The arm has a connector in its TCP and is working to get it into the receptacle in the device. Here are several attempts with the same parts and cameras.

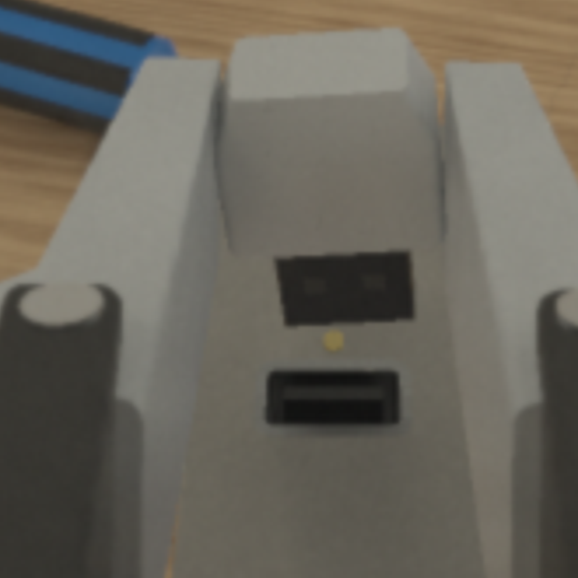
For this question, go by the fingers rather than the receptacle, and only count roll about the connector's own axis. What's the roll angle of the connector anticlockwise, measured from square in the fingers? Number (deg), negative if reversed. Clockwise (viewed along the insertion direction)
-0.1

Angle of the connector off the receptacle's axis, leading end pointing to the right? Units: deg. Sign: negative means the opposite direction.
4.6

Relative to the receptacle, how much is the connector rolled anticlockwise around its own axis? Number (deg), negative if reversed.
0.0

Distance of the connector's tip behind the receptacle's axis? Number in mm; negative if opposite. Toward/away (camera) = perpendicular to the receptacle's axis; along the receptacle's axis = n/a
1.8

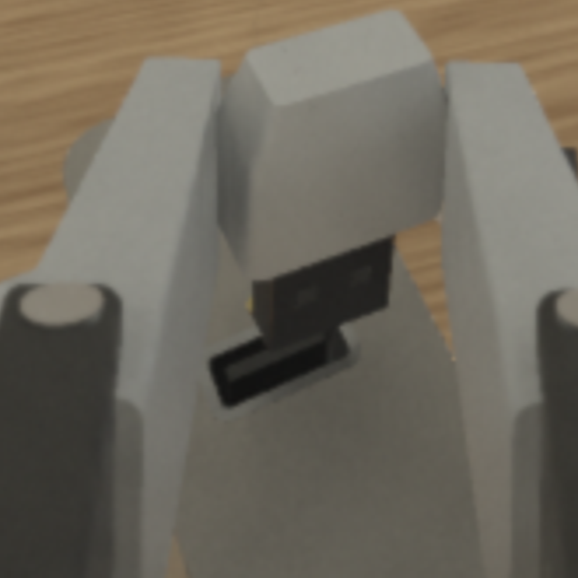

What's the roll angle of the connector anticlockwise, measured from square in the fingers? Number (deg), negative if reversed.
25.8

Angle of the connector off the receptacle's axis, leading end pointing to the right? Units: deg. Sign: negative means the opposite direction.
-5.2

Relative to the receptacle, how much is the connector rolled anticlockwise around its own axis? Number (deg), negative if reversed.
1.6

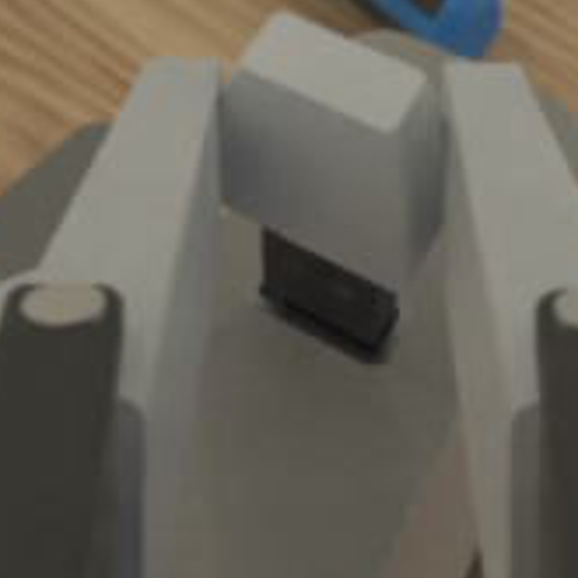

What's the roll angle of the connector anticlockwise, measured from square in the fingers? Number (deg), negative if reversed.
-28.4

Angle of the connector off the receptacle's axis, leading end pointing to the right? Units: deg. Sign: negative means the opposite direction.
0.0

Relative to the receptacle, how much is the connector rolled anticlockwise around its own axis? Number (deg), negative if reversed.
0.0

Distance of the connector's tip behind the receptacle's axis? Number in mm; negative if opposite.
0.1
